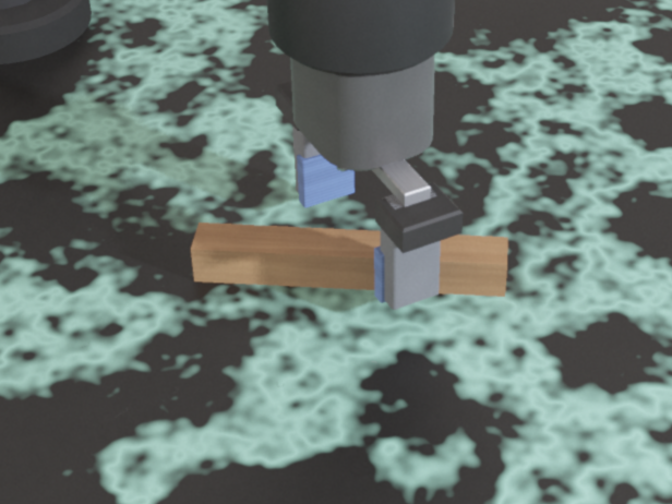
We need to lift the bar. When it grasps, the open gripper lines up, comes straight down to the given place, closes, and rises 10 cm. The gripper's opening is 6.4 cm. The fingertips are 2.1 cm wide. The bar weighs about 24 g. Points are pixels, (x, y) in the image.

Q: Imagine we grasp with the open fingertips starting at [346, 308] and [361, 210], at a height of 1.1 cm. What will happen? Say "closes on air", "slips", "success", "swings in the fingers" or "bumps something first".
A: success
